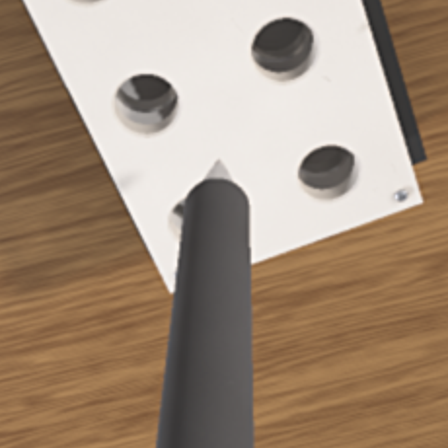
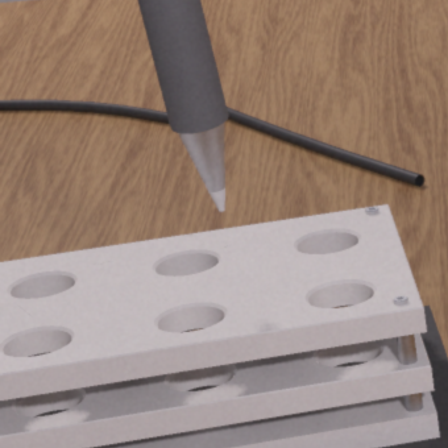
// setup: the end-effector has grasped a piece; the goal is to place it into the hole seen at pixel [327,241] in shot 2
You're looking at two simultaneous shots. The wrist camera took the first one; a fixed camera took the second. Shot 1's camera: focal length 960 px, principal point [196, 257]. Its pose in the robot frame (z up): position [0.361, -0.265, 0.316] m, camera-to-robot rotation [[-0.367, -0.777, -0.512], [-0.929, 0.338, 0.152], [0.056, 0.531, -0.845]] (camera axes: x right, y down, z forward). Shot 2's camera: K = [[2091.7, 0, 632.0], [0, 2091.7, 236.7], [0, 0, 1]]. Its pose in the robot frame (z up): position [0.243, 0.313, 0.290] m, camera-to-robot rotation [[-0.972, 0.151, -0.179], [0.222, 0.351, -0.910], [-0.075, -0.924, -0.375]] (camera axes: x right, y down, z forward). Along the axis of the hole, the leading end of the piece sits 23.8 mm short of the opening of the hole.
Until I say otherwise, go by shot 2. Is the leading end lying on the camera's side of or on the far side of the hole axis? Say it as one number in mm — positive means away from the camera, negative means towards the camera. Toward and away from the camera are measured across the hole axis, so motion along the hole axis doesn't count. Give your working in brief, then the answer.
Shot 2: leading end at [222, 210], hole at [327, 241]
Shot 1: leading end at [219, 161], hole at [329, 174]
Let g be the gap along the axis, d the offset away from shot 2's camera, and s the offset to the right in shot 2
s ≈ -28.0 mm
In shot 2 it looks 12.4 mm out along the axis: 0.93 g + 0.36 d + 0.01 s = 12.4
In shot 1 it looks -25.6 mm across the axis (right is positive): 1.0 d - 0.03 s = -25.6
Solving: g = 23.9 mm, d = -26.4 mm
Final answer: -26.4
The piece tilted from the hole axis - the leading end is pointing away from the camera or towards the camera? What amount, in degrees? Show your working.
Leading end at [222, 210]
50 mm back along its center line: [180, 43]
If it were straight, that would be at [194, 36]
The difference has a component of 3.7 px towards the camera
At about 1.0 px/mm, that's 3.7 / 1.0 = 3.7 mm
Its back end leans asin(3.7 / 50) = 4° that way, so its leading end points away from the camera
Final answer: 4 degrees away
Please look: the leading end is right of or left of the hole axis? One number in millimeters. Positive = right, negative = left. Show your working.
Leading end at [222, 210], hole at [327, 241]
Gap along the axis ≈ 23.8 mm
Pushed straight in, it lands at [234, 289]
Its miss has a component of 98.8 px left
Scale that way ≈ 3.53 px/mm
Offset = 98.8 / 3.53 = 28.0 mm
Final answer: -28.0
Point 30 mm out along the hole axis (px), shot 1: [348, 225]
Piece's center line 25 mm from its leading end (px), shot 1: [217, 203]
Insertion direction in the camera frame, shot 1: [-0.06, -0.53, 0.85]
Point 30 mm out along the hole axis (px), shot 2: [314, 145]
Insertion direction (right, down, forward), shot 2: [0.08, 0.92, 0.37]
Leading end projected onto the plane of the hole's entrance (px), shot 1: [212, 124]
